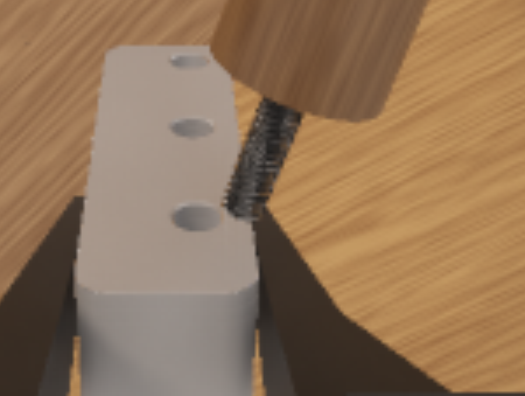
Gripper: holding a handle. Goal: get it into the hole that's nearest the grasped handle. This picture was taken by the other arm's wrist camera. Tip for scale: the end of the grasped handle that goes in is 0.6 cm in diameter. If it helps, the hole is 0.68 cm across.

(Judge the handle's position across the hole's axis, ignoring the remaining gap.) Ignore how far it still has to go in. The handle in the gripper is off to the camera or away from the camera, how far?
To the camera, 6.2 mm.

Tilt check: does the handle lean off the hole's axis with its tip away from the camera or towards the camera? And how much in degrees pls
2.7 degrees towards

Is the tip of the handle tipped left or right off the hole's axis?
left

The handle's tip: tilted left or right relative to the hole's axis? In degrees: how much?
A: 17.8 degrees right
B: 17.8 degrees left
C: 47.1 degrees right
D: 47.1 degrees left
B

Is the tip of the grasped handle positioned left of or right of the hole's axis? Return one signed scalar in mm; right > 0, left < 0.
5.9

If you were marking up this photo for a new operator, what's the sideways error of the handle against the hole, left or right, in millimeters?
Right, 5.9 mm
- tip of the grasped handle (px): x=240, y=209
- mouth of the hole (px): x=197, y=215
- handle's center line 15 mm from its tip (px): x=280, y=112
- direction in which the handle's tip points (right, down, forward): [-0.31, 0.88, 0.36]
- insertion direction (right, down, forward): [0.00, 0.92, 0.40]
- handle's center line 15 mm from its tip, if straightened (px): x=244, y=108
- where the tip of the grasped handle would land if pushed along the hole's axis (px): x=239, y=243
